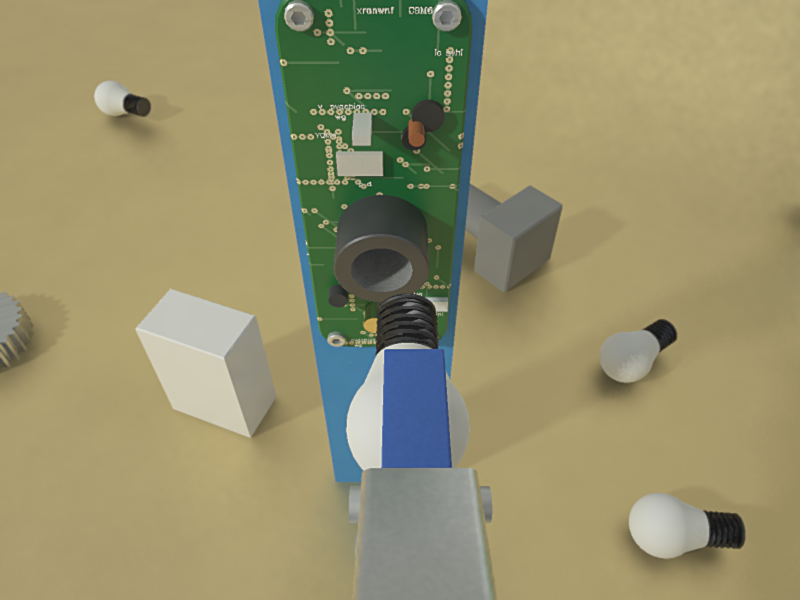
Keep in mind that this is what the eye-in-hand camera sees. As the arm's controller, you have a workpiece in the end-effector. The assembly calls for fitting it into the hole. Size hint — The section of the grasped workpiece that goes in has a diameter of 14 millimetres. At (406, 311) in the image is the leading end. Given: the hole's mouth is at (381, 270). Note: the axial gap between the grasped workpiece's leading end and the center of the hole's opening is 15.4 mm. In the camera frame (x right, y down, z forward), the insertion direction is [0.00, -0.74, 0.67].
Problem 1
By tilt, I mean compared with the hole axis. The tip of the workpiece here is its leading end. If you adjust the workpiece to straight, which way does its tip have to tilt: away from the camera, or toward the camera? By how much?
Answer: Away from the camera, 2 degrees
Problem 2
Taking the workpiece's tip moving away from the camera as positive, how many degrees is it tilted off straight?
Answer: -2°
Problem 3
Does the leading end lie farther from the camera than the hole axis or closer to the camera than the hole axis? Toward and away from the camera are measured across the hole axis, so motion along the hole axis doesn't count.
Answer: Closer
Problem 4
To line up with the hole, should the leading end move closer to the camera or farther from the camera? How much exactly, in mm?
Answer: Farther, 2.4 mm
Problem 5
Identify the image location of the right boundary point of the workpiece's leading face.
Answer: (436, 311)
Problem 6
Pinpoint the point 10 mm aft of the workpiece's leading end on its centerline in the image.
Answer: (407, 346)
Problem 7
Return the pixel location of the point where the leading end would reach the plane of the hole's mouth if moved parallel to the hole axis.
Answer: (406, 264)
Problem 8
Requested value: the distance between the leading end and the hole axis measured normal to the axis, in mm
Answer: 6.5 mm
